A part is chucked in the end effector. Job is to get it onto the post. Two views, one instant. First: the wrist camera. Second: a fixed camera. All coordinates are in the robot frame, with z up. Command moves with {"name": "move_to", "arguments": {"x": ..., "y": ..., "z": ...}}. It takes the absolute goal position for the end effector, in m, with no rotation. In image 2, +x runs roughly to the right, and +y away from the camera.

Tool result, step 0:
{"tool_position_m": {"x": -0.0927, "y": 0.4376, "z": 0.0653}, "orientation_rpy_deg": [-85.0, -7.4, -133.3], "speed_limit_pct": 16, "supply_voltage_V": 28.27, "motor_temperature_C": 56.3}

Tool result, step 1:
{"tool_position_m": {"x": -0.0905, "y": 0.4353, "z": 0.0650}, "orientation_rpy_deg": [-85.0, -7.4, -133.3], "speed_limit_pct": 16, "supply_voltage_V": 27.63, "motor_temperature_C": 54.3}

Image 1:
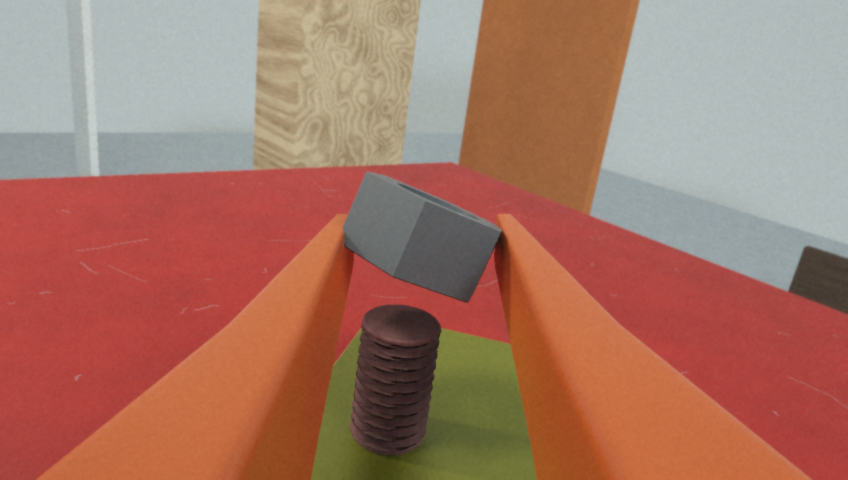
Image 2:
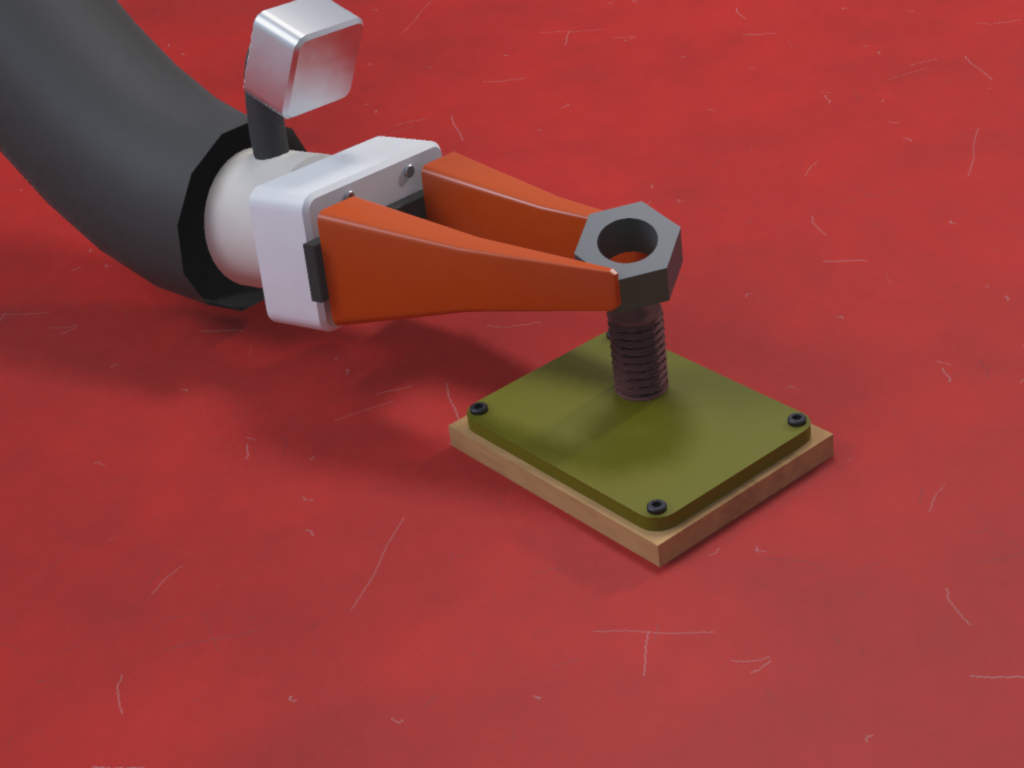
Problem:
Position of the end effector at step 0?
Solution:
{"x": -0.0927, "y": 0.4376, "z": 0.0653}
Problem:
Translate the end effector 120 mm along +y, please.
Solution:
{"name": "move_to", "arguments": {"x": -0.0905, "y": 0.5553, "z": 0.0650}}
